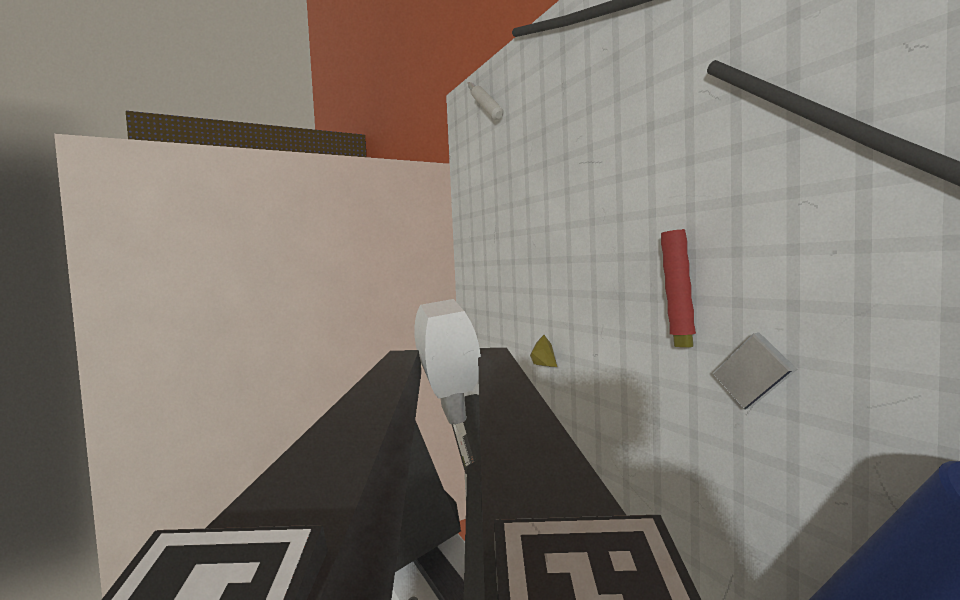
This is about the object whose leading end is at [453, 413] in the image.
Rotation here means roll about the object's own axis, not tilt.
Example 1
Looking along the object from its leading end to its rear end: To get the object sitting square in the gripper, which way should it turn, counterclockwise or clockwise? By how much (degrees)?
17° counterclockwise
